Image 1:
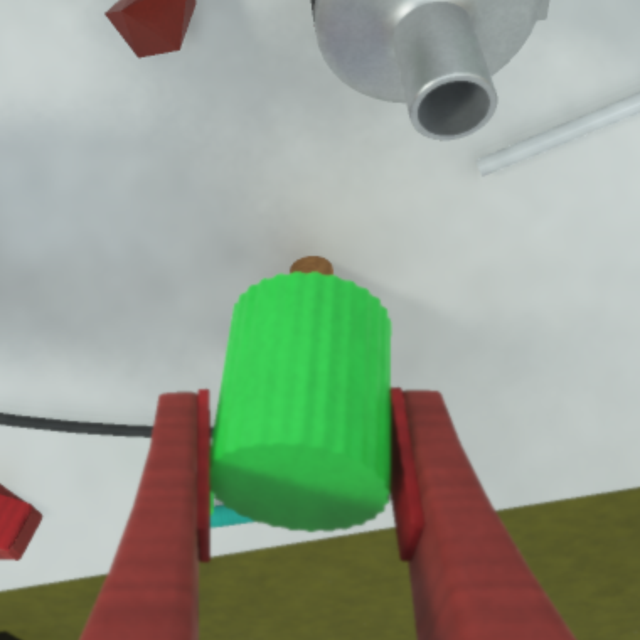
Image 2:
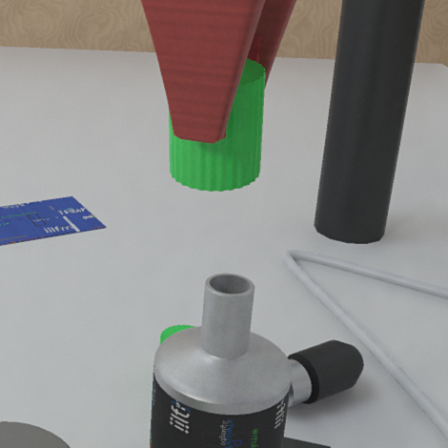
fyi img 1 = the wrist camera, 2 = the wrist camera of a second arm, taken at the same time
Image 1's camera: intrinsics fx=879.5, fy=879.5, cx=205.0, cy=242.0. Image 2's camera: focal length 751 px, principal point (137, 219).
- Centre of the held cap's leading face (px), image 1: (310, 323)
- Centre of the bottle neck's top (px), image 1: (453, 109)
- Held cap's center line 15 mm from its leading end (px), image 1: (301, 427)
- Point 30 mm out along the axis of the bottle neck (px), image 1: (494, 255)
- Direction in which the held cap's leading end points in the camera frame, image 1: [0.15, -0.73, 0.67]
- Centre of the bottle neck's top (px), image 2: (229, 284)
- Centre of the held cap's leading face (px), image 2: (214, 170)
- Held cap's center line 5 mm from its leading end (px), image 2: (215, 149)
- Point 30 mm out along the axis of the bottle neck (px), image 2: (239, 179)
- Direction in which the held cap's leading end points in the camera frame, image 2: [0.04, 0.86, 0.51]
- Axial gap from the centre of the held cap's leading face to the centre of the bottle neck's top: 41 mm
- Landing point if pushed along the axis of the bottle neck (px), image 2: (202, 328)
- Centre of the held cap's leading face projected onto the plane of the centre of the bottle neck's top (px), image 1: (291, 114)
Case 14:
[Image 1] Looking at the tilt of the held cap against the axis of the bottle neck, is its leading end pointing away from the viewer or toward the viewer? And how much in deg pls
Away, 3°
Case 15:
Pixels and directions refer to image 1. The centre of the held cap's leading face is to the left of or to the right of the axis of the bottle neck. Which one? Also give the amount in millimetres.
Left, 24 mm
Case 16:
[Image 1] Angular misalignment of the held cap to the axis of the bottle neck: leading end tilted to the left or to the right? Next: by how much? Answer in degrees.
Right, 8°
